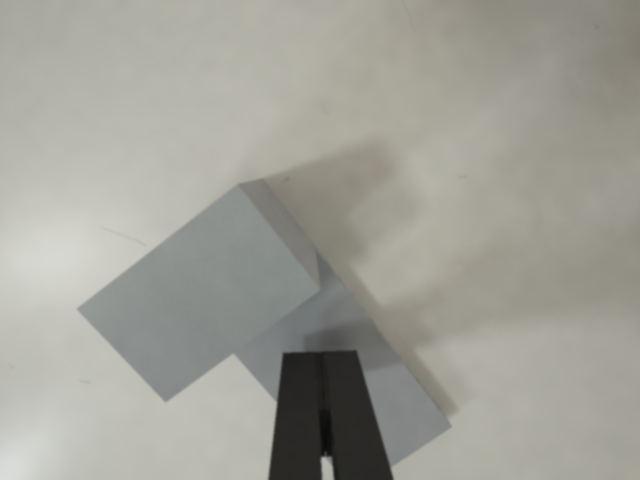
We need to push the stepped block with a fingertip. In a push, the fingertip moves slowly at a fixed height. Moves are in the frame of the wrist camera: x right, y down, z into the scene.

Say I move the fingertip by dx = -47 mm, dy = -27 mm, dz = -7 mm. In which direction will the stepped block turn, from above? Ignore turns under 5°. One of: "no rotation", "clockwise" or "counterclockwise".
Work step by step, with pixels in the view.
The push goes from [320, 370] to [206, 310].
In the view, it goes mostly left.
The center of mass is at [263, 306].
The push's line passes below the center of mass.
Pushing left, below the center of mass, turns it clockwise.
Answer: clockwise
